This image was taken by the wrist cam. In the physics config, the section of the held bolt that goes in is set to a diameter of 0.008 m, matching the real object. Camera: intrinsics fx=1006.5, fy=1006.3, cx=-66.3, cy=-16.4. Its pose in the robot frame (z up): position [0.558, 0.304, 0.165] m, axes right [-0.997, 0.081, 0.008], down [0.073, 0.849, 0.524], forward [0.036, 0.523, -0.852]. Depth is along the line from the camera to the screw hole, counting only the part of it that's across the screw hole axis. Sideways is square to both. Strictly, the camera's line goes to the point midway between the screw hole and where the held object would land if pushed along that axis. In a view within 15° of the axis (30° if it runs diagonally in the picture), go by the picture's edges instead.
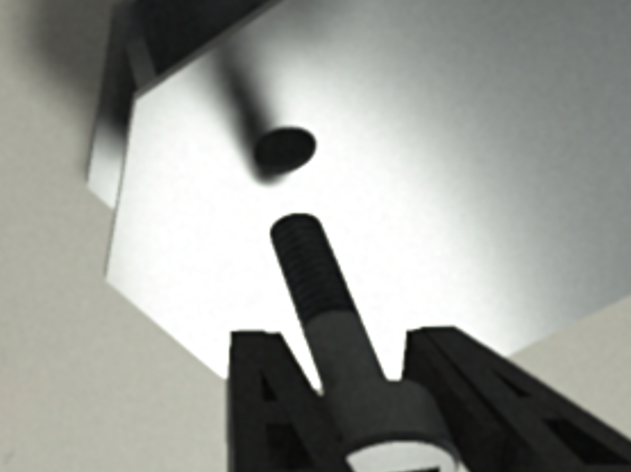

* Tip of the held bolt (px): (294, 229)
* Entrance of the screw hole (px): (285, 150)
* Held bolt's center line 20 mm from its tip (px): (341, 351)
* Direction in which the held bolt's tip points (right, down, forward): [0.01, -0.55, 0.84]
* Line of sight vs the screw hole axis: 45 degrees
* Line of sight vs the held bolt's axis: 50 degrees
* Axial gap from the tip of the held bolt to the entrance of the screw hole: 4.6 mm
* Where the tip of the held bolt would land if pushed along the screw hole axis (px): (284, 205)
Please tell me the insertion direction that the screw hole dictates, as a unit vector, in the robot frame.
[0.00, 0.00, -1.00]
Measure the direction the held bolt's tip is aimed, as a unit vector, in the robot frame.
[-0.02, -0.03, -1.00]
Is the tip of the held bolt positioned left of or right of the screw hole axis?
Left
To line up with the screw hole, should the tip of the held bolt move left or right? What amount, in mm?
3.1 mm right
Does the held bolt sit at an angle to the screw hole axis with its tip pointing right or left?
Right
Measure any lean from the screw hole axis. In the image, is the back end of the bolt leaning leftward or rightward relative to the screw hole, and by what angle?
Leftward, 2°
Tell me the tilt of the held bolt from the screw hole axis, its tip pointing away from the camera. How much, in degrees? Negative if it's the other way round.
-1
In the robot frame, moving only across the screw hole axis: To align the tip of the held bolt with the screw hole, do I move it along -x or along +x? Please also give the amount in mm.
1.0 mm +x
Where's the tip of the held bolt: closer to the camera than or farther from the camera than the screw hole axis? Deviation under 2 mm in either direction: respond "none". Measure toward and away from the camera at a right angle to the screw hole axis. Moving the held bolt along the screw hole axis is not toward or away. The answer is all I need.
Farther
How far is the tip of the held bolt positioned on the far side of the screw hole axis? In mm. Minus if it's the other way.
+10.0
